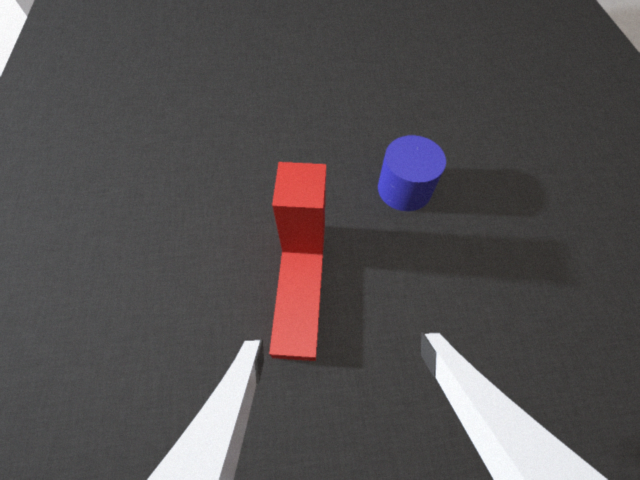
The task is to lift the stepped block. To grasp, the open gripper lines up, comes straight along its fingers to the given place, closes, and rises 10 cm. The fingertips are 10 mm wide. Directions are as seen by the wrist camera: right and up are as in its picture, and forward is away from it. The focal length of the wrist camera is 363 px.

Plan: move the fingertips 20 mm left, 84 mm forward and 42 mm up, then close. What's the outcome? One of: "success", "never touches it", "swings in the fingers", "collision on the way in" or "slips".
success

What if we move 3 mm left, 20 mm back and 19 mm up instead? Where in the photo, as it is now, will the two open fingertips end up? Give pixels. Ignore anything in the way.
(245, 312) and (428, 305)

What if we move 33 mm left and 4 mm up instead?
(180, 340) and (338, 333)

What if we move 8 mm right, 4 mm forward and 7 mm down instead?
(285, 363) and (439, 357)

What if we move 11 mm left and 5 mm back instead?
(232, 354) and (396, 347)
